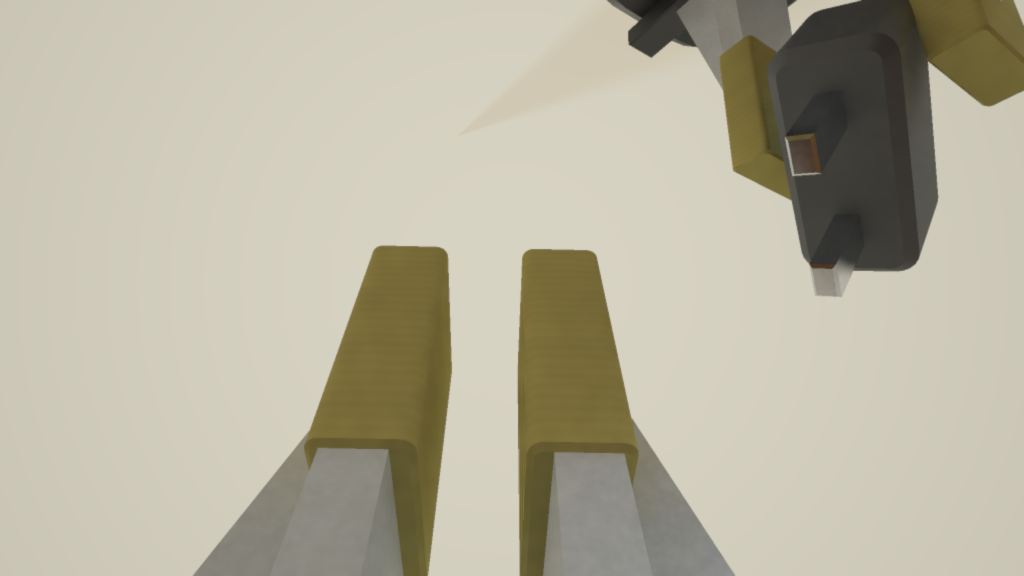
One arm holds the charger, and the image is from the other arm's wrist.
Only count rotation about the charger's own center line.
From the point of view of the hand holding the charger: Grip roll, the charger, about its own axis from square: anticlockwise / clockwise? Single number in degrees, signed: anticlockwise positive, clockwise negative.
+25
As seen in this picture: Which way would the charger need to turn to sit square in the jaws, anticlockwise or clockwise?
anticlockwise
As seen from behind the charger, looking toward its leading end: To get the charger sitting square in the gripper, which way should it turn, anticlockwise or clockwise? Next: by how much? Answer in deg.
clockwise, 25 degrees
